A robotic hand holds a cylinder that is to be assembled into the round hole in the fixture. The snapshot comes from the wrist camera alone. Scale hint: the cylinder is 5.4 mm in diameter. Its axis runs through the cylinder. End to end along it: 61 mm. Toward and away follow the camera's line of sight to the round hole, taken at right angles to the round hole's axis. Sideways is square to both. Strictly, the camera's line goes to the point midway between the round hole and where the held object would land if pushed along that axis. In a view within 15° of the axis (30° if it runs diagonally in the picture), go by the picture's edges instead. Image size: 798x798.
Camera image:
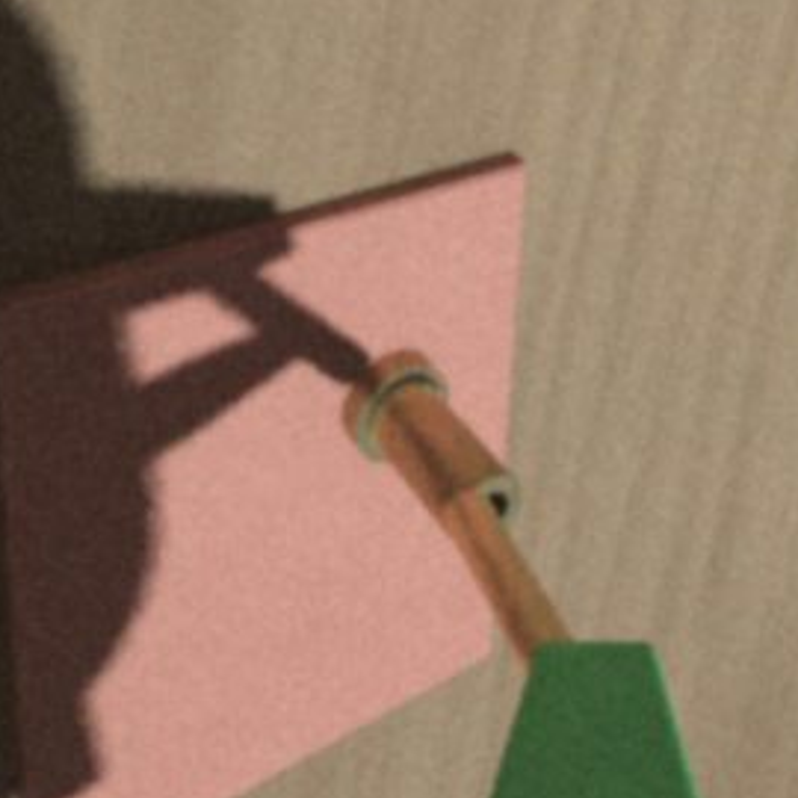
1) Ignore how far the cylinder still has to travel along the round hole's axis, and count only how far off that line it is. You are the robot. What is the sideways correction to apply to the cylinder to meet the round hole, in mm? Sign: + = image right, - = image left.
+2 mm

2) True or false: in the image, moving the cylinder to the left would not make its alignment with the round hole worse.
False

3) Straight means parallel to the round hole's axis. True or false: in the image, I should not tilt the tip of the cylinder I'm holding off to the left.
False

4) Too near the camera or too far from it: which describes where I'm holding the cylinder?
Too near the camera.

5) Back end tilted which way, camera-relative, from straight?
Toward the camera.

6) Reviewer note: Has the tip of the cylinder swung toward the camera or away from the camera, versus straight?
The tip has swung 21° away from the camera.
